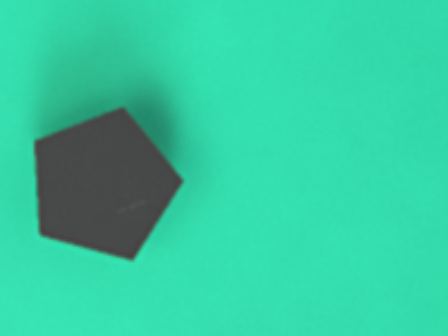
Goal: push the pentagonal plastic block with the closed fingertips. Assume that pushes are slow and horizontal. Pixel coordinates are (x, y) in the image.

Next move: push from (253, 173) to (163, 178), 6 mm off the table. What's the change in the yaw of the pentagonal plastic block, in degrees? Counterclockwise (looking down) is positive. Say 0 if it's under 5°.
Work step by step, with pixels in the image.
In the image, it goes mostly left.
The center of mass is at (100, 183).
The push's line passes through the center of mass.
Pushing left, through the center of mass, slides it with almost no turn.
Answer: 0
